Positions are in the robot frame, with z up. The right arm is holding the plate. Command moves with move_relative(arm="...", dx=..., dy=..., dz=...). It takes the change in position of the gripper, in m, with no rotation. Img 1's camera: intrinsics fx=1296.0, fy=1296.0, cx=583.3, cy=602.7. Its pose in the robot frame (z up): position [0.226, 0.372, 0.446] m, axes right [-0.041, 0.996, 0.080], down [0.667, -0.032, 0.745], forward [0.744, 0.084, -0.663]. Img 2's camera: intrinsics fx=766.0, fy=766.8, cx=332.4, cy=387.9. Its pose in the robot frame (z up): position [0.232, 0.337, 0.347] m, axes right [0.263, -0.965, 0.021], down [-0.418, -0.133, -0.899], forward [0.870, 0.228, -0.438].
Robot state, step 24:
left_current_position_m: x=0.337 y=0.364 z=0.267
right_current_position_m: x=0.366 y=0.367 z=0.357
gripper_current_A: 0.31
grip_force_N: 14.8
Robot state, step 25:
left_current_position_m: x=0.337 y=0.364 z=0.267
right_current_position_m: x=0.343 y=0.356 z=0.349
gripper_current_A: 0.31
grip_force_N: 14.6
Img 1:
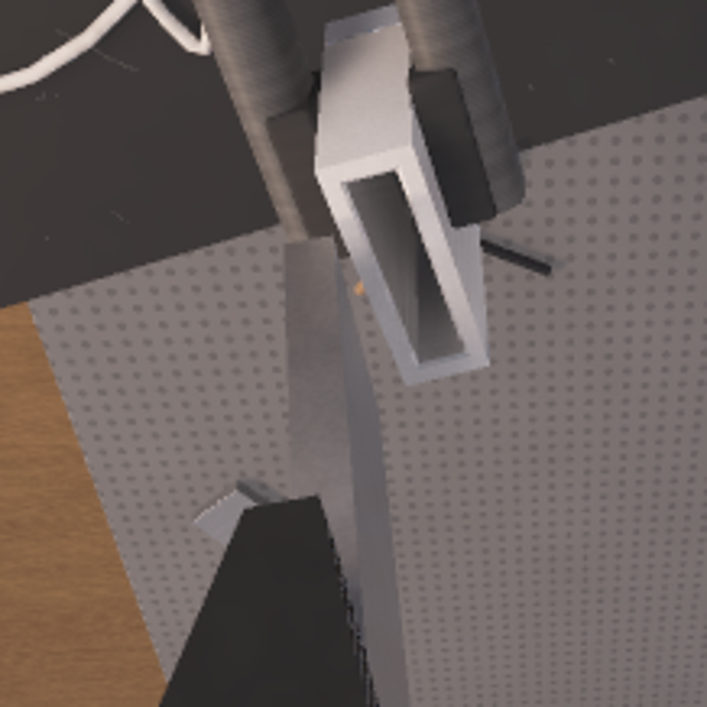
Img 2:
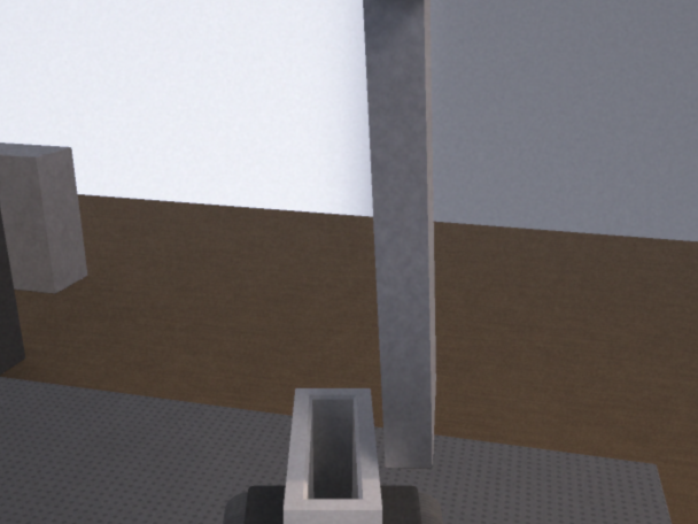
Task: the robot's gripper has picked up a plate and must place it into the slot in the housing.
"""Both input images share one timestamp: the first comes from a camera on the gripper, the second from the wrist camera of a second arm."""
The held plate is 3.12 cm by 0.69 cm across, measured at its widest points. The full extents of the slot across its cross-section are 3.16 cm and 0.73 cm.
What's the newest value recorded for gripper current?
0.31 A

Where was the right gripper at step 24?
x=0.366 y=0.367 z=0.357

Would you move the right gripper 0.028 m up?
move_relative(arm="right", dx=0.000, dy=0.000, dz=0.028)
